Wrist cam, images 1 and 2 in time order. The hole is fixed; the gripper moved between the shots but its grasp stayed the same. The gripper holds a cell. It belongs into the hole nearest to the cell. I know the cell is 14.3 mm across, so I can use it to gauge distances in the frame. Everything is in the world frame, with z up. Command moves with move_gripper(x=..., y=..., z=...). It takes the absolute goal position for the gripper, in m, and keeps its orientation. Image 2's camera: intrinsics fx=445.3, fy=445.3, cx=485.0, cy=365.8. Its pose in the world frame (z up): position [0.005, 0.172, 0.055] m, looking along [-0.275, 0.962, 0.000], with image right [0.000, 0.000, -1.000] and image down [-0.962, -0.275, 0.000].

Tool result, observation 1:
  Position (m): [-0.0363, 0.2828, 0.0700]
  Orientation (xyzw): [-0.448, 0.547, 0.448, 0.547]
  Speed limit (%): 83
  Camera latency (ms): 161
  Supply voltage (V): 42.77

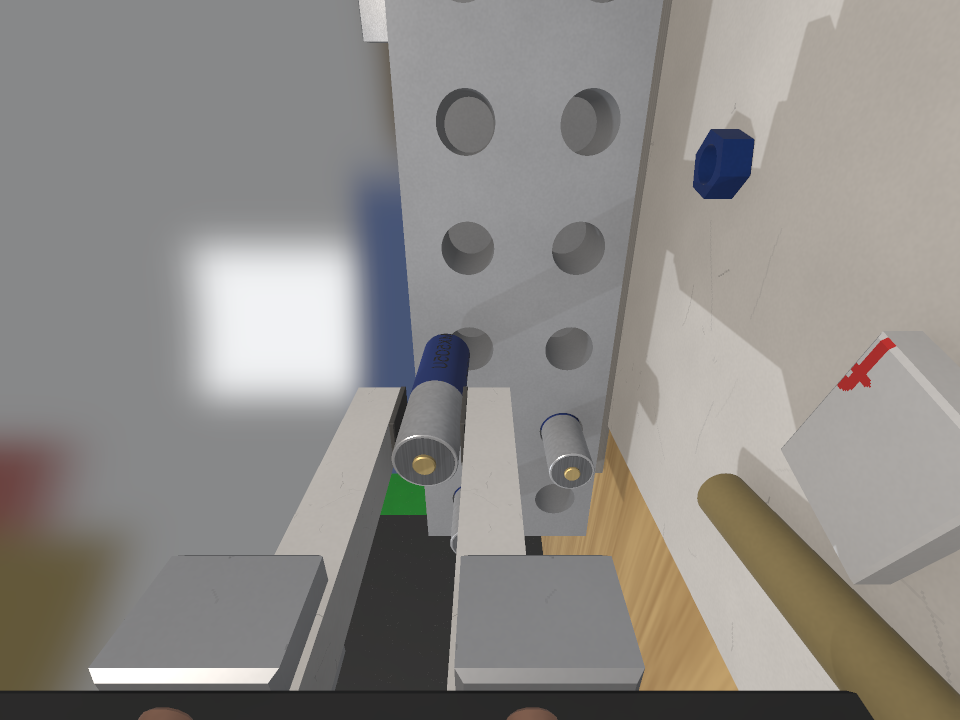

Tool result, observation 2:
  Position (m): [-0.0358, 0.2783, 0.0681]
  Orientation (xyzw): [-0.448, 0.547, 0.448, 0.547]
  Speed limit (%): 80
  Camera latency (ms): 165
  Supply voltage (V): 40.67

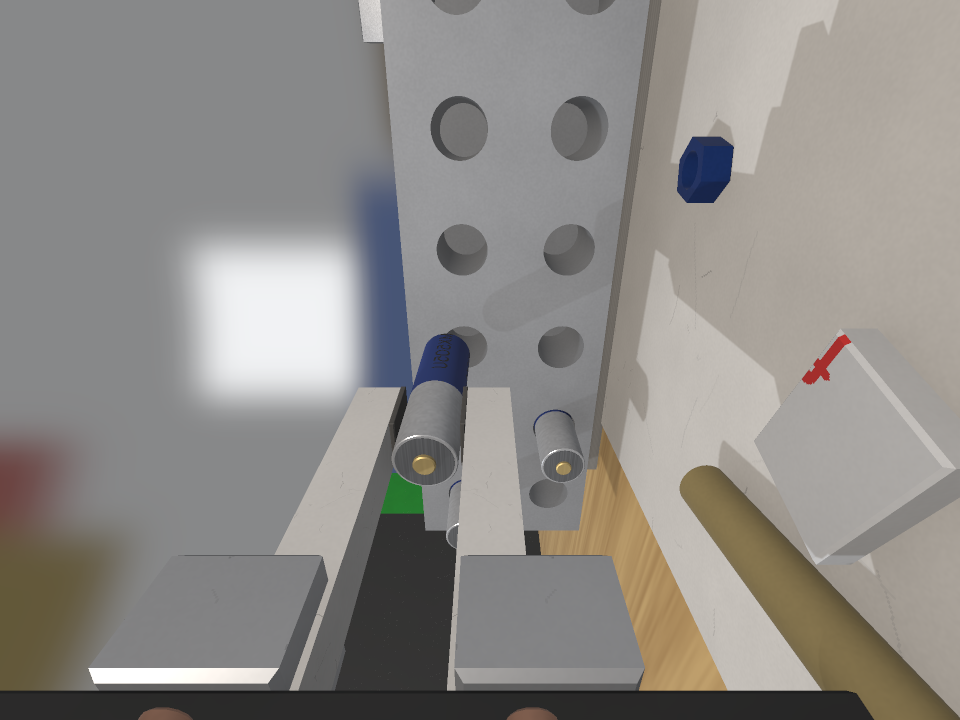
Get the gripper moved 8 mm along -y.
move_gripper(x=-0.0358, y=0.2703, z=0.0681)

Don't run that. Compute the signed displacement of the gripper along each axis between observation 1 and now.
[0.0005, -0.0045, -0.0019]
